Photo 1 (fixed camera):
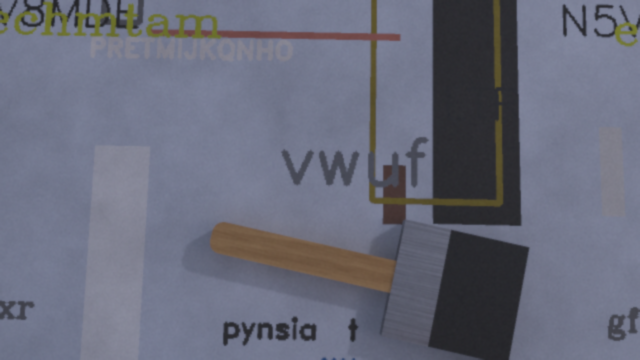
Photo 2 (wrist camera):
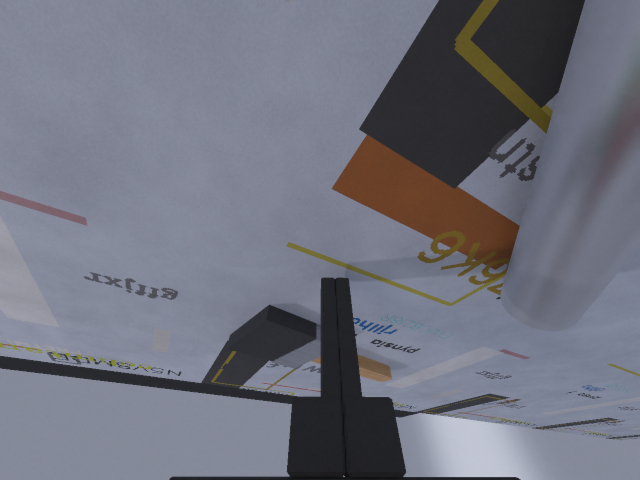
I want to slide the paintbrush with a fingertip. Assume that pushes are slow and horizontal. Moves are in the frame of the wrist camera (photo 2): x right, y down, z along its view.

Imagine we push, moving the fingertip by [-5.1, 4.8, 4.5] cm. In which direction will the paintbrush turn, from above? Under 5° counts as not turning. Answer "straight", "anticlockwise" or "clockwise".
anticlockwise
